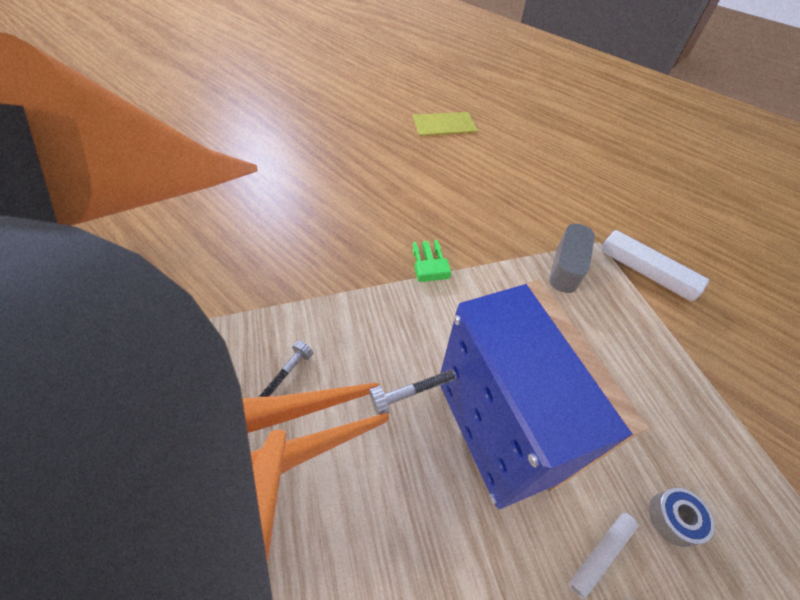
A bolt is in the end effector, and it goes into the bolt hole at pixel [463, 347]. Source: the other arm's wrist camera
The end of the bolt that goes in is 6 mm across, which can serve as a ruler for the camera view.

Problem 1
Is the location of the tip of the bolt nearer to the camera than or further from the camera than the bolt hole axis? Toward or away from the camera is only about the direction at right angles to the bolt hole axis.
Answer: further
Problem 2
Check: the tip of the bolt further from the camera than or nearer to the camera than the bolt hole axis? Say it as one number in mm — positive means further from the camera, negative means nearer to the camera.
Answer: 19
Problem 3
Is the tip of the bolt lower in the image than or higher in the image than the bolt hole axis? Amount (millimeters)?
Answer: lower, 11 mm
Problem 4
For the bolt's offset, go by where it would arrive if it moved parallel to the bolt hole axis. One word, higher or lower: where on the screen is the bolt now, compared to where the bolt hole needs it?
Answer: lower
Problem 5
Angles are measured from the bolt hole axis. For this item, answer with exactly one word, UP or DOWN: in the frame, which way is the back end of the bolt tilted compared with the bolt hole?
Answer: DOWN
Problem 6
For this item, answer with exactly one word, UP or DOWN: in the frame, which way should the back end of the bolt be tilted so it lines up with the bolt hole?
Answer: UP
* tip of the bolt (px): (453, 374)
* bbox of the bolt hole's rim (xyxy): [460, 341, 466, 354]
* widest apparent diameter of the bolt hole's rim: 14 px
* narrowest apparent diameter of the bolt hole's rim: 5 px
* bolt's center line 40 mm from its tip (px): (381, 401)
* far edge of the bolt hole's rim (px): (461, 348)
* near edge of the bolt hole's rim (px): (465, 347)
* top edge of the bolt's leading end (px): (451, 369)
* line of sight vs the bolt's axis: 71°
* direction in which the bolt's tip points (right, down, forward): [0.92, -0.28, 0.26]
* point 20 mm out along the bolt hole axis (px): (425, 360)
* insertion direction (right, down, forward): [0.94, -0.26, 0.24]
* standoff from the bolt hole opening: 3 mm
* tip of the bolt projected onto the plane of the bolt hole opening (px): (458, 372)
